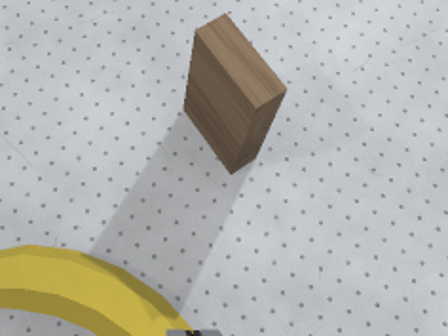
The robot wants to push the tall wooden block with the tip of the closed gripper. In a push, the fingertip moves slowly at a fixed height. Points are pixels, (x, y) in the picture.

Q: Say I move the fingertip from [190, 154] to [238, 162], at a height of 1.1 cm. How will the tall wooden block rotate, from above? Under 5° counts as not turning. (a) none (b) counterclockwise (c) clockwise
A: b
